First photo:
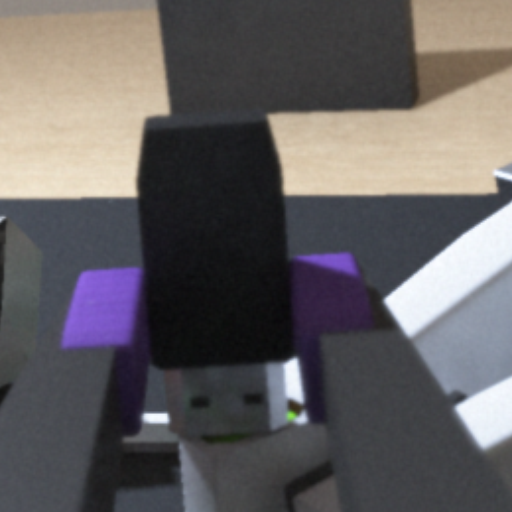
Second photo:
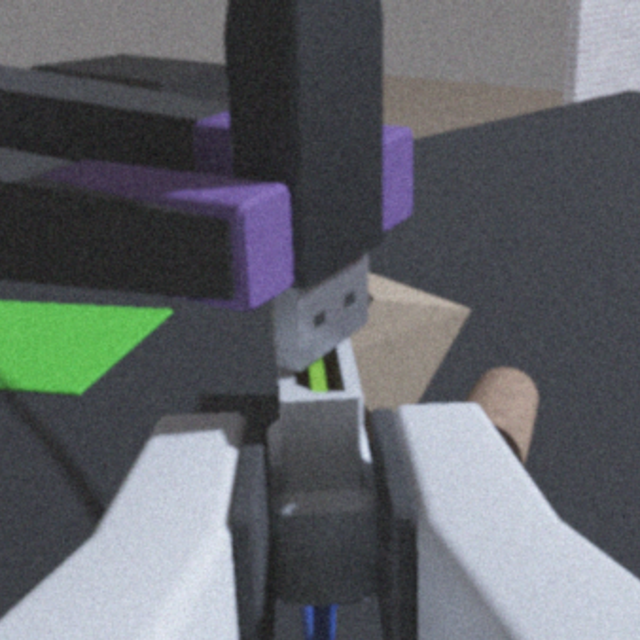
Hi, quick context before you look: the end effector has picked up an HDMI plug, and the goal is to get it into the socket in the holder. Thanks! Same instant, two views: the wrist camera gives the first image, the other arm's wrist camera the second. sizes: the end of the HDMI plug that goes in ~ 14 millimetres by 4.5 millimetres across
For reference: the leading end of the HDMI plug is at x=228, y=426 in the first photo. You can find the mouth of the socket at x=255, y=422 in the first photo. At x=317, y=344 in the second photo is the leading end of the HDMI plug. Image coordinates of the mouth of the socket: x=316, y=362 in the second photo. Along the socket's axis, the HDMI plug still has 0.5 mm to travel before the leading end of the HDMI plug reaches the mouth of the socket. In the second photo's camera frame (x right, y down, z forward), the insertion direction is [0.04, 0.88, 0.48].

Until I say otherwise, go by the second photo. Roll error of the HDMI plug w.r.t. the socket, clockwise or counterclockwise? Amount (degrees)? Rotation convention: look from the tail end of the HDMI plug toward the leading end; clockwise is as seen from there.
34° clockwise
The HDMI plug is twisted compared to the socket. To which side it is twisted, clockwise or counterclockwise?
Clockwise
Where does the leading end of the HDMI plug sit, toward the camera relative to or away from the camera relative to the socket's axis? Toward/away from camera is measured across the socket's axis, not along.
away
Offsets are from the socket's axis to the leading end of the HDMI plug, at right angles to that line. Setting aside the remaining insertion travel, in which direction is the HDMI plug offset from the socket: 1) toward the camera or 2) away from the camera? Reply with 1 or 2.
2
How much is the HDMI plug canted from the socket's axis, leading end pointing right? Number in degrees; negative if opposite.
0
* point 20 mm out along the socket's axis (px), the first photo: x=242, y=260
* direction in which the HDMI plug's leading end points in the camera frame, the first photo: [0.08, 0.99, 0.14]
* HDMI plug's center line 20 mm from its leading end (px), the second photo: x=310, y=149
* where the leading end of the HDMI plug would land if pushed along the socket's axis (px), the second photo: x=317, y=348
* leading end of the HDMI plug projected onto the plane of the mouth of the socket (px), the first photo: x=229, y=431
